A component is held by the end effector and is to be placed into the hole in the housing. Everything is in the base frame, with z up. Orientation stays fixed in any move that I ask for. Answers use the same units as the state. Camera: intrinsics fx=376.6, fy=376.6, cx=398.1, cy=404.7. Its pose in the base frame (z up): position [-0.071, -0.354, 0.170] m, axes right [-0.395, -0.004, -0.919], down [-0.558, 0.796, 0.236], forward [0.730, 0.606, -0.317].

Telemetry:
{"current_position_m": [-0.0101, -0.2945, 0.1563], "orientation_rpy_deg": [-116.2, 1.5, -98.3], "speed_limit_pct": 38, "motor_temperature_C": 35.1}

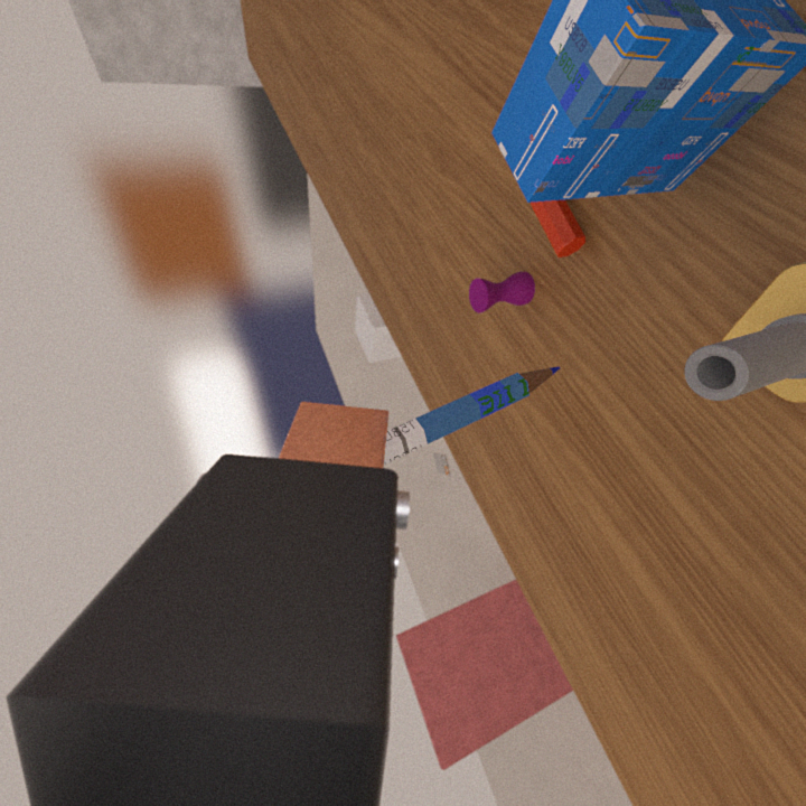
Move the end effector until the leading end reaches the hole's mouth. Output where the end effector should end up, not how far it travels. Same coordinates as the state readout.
[-0.0263, -0.2922, 0.1159]

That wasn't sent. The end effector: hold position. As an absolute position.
[-0.0101, -0.2945, 0.1563]
